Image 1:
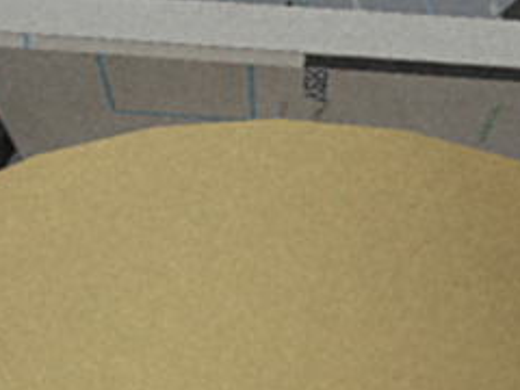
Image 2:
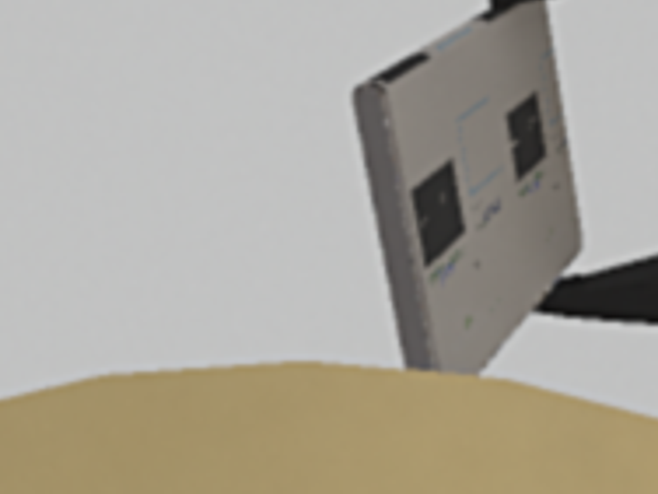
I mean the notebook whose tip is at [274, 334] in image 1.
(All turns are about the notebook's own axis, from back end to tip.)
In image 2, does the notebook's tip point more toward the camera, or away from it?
toward
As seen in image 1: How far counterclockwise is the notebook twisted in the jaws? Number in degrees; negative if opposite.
-4.2
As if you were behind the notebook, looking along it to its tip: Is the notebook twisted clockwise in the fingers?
yes
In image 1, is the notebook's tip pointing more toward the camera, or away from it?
away
